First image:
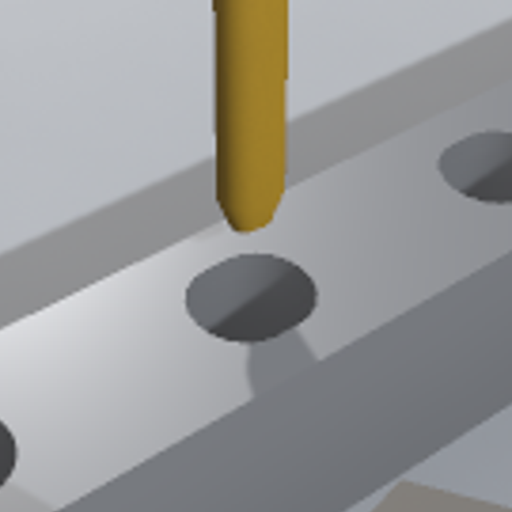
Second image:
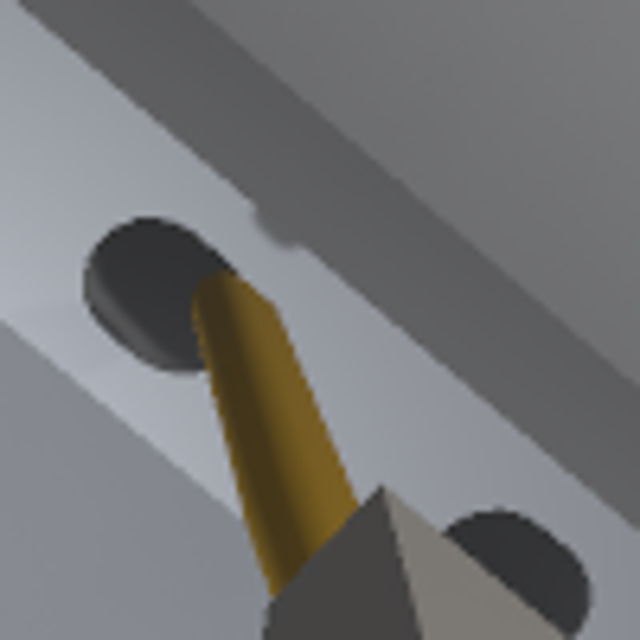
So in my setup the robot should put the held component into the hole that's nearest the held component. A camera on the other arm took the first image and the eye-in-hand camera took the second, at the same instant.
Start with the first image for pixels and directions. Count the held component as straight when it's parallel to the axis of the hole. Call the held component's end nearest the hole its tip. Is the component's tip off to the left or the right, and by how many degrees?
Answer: The right, 8°

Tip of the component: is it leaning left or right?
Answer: Right.

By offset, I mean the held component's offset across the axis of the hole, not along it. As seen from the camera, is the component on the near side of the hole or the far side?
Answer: far

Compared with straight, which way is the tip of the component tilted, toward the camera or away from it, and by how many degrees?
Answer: Toward the camera, 11°

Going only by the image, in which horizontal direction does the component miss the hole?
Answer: Leftward

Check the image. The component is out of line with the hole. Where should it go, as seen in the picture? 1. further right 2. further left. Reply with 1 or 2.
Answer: 1
